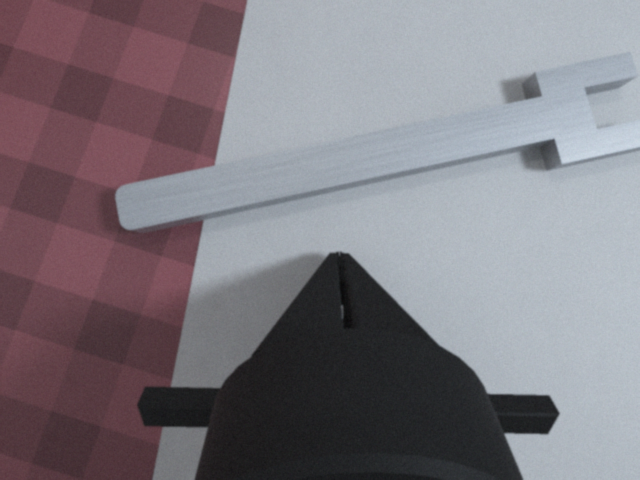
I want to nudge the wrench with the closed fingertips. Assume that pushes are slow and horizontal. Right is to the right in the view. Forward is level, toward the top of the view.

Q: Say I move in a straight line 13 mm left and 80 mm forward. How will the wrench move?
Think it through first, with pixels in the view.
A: The push goes from [338, 263] to [306, 63].
In the view, it goes mostly up.
The center of mass is at [410, 150].
The push's line passes left of the center of mass.
Pushing up, left of the center of mass, turns it clockwise.
Answer: It slides, and turns clockwise by about 30° (seen from above).
